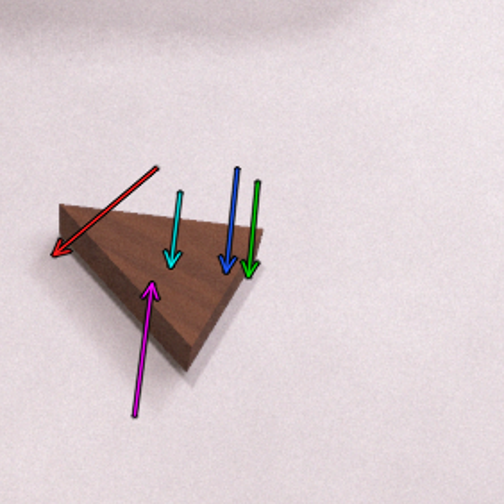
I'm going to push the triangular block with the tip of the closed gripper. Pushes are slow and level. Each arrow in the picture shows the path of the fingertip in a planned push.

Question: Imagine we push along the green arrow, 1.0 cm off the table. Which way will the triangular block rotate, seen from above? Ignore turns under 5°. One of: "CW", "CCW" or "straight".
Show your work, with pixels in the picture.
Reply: The push goes from [257, 182] to [248, 276].
In the picture, it goes mostly down.
The center of mass is at [168, 272].
The push's line passes right of the center of mass.
Pushing down, right of the center of mass, turns it clockwise.
Answer: CW
